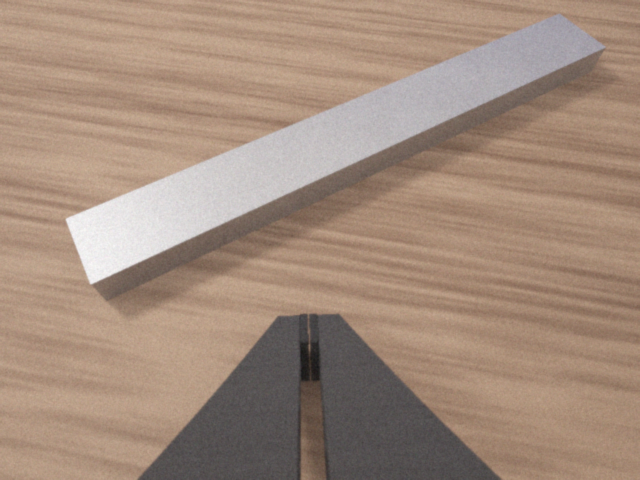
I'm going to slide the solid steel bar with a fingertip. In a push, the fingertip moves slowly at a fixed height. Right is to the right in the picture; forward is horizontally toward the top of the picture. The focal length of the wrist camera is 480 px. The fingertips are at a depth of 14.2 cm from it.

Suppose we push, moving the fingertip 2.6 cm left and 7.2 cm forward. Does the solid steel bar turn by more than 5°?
Yes.

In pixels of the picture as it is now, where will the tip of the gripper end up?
[242, 148]

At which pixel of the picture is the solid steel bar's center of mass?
[370, 133]

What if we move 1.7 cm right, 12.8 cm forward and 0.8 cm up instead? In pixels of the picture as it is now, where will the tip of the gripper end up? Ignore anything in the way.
[353, 35]
